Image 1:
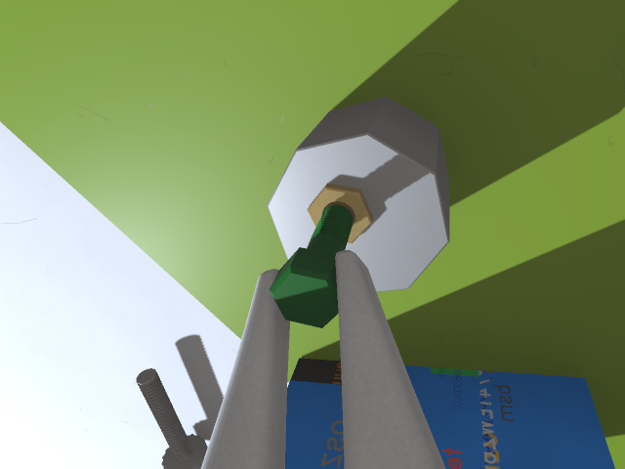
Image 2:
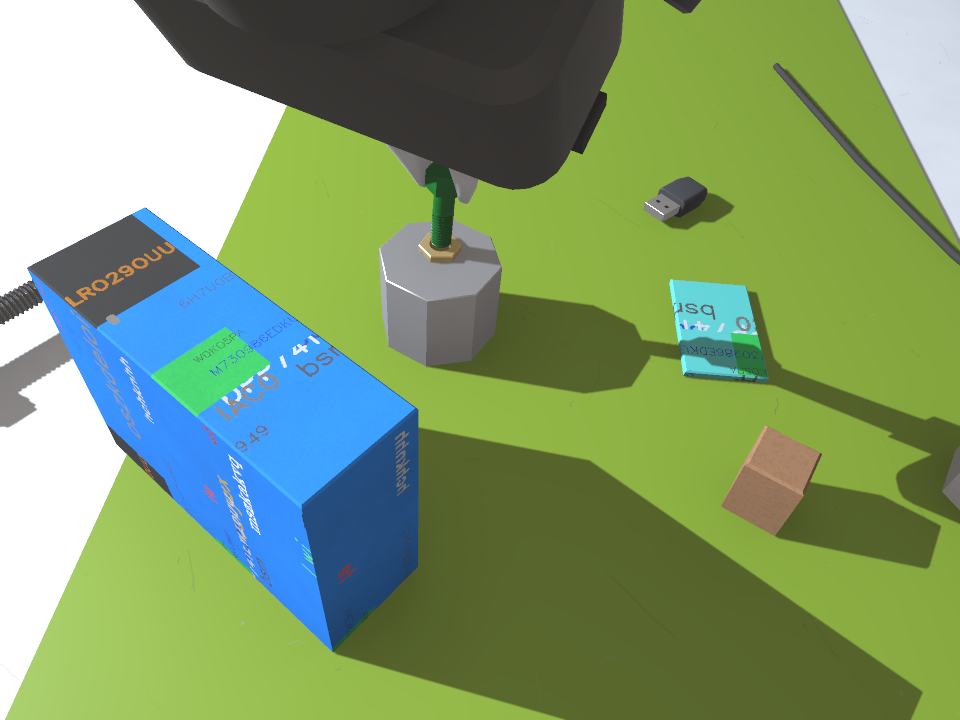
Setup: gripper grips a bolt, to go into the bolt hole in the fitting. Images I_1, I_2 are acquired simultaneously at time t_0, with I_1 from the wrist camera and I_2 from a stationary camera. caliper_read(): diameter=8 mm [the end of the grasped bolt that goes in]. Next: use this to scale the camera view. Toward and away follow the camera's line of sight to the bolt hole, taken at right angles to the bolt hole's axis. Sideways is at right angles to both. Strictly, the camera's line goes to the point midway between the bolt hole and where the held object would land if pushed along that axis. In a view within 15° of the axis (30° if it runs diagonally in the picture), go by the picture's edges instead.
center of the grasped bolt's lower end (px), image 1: (337, 218)
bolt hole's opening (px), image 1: (338, 216)
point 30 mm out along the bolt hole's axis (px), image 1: (305, 288)
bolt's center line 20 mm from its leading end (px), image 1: (320, 262)
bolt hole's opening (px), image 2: (440, 243)
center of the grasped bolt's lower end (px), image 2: (440, 241)
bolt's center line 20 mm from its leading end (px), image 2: (444, 198)
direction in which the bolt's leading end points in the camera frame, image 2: [-0.10, 0.64, 0.76]
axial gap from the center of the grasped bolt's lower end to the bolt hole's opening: 1.2 mm
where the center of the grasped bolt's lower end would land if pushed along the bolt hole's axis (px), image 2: (440, 243)
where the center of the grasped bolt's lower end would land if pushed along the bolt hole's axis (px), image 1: (338, 216)
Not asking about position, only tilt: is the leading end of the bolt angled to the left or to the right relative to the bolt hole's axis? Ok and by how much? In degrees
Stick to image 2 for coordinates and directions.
2.1° left
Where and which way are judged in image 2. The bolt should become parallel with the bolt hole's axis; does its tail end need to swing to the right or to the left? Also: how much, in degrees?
2.1° left
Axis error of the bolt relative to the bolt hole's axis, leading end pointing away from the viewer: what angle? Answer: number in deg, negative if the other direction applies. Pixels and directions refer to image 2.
1.1
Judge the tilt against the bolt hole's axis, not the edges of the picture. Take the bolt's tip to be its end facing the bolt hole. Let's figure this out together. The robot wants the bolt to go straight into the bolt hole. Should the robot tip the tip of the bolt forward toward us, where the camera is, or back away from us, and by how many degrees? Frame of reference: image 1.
Forward toward us, 1.6 degrees.
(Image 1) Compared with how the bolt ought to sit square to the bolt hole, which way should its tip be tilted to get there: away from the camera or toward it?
Toward it
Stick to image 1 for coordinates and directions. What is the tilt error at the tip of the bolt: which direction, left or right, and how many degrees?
Left, 1.7°
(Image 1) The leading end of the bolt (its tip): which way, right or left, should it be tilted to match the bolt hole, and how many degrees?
Right, 1.7°
